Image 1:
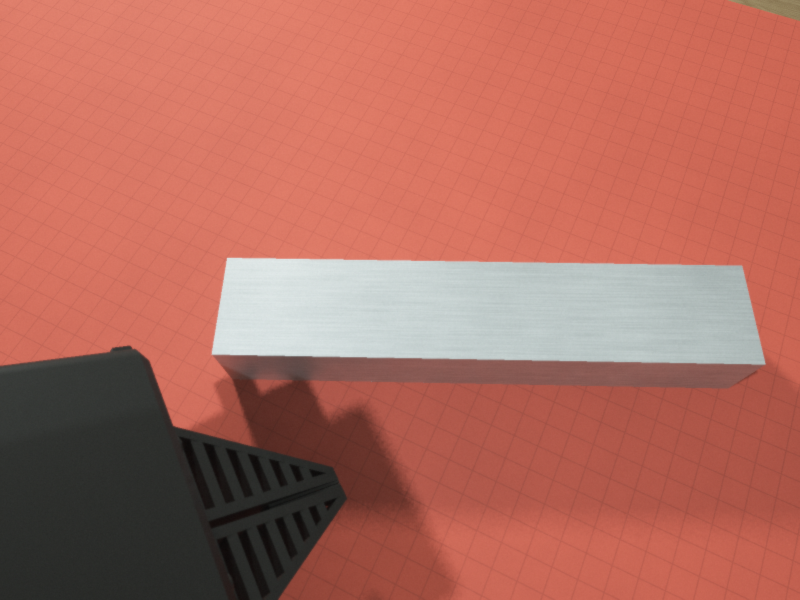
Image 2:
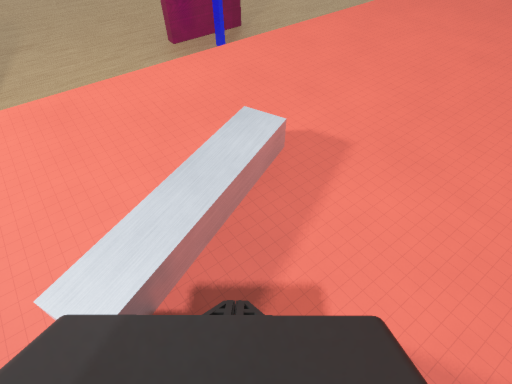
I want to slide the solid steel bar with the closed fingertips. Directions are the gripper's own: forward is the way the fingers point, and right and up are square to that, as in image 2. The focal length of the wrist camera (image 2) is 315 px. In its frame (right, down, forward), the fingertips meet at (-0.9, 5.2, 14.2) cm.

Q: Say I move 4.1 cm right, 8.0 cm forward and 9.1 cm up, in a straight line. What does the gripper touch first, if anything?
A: Nothing

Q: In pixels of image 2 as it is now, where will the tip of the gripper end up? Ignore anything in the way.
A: (305, 115)

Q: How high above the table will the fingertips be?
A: 4.3 cm

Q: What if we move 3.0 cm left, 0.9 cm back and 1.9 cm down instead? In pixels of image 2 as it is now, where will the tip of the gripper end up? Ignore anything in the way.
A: (165, 357)

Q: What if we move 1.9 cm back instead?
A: (232, 330)

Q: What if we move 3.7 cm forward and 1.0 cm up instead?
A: (240, 256)
